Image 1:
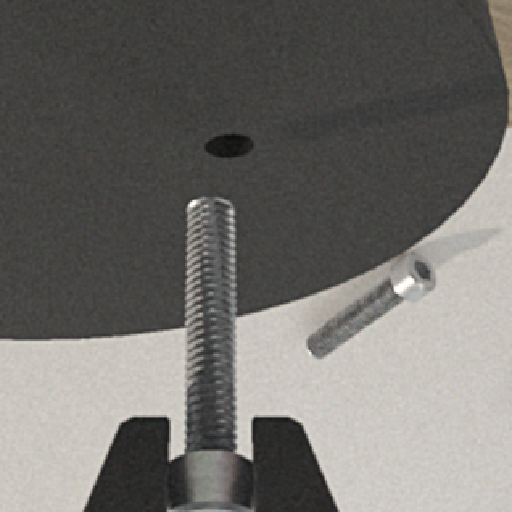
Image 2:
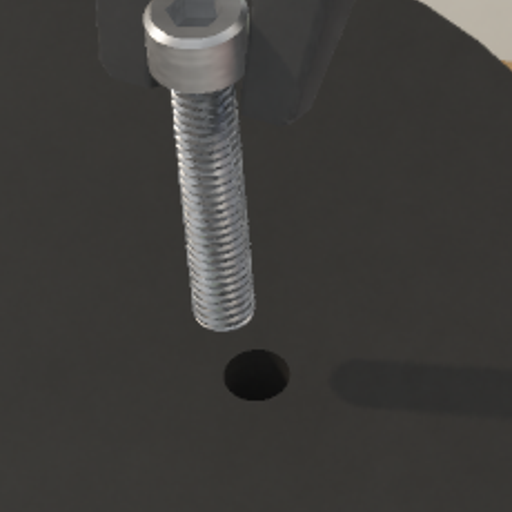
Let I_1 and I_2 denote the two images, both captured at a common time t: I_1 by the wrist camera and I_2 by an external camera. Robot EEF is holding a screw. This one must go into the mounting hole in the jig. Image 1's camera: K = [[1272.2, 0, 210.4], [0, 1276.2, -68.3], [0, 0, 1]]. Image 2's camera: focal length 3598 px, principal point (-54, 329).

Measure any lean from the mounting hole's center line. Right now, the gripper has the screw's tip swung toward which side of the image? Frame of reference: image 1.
Right
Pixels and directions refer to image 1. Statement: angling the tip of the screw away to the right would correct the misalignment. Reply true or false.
false
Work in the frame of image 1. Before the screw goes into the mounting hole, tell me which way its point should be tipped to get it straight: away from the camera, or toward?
Toward
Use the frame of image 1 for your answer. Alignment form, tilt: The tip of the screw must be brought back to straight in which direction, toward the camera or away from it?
The tip must be brought back 5° toward the camera.
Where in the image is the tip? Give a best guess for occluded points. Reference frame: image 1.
(210, 207)
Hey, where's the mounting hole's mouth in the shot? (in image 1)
(229, 146)
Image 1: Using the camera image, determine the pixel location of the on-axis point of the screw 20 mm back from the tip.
(210, 362)
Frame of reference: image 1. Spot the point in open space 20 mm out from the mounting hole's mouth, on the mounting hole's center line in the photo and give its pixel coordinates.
(241, 296)
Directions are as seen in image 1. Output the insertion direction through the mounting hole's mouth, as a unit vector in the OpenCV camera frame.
[-0.06, -0.78, 0.62]
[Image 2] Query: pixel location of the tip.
(224, 311)
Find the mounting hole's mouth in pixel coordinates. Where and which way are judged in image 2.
(256, 375)
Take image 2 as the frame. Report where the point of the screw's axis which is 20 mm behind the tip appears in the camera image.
(209, 155)
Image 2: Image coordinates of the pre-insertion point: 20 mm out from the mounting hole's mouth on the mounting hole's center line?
(246, 240)
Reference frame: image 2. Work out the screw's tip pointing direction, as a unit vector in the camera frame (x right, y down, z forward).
[0.12, 0.71, 0.69]
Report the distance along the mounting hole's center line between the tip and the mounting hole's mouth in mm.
8 mm
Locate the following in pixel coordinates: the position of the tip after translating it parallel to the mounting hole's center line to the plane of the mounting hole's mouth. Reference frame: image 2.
(229, 366)
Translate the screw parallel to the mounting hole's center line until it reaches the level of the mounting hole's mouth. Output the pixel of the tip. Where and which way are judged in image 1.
(207, 147)
